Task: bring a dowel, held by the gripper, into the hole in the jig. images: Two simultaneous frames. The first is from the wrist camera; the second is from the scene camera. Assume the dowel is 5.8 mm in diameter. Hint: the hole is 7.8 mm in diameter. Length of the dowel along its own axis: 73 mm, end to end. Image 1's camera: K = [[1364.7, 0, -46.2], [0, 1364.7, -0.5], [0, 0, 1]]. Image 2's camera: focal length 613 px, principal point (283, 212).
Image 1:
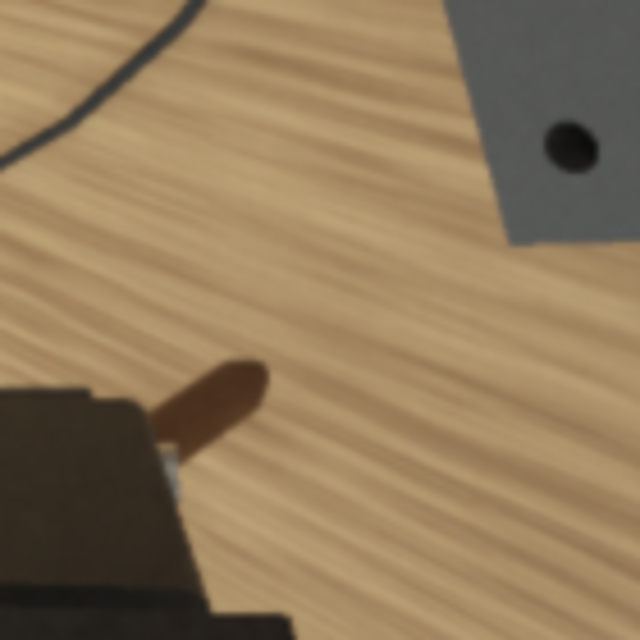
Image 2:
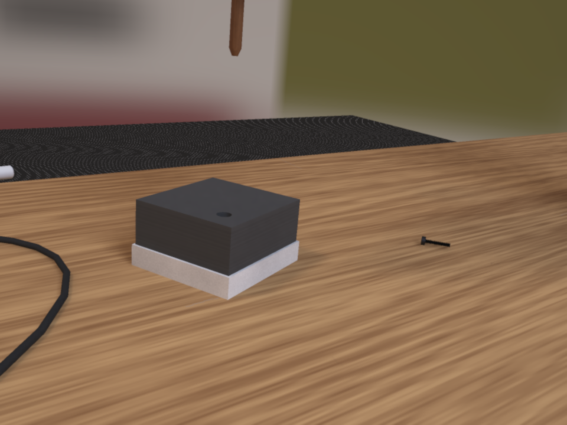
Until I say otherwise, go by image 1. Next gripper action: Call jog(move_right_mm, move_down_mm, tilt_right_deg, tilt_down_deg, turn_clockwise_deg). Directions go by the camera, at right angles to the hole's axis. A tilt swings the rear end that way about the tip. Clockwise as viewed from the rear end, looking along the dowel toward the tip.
jog(-0.5, -0.8, 0, 0, 0)
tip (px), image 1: (258, 373)
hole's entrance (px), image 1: (571, 147)
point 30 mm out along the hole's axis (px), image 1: (470, 216)
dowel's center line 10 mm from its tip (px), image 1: (200, 413)
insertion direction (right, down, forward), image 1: [0.72, -0.22, 0.66]
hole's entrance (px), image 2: (224, 214)
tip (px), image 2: (234, 55)
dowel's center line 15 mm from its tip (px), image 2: (236, 21)
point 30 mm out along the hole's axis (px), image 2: (227, 155)
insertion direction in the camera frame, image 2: [-0.08, 0.95, 0.31]
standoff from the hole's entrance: 77.1 mm
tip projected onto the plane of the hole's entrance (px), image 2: (225, 214)
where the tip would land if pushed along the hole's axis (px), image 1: (573, 153)
